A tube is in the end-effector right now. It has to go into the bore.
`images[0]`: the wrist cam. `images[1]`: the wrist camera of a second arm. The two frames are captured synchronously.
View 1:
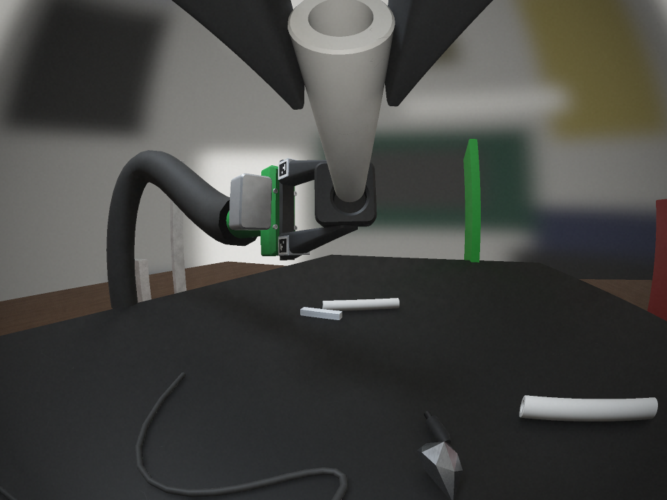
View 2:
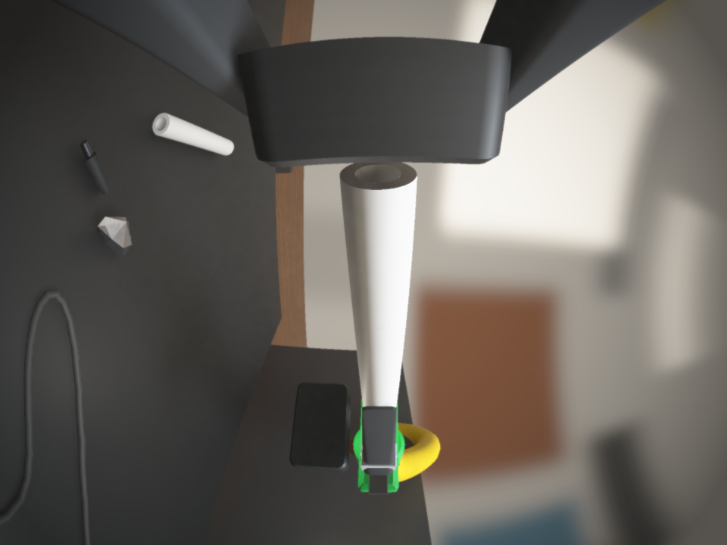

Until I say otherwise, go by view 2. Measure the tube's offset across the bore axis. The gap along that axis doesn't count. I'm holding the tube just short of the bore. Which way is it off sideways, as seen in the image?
Right.
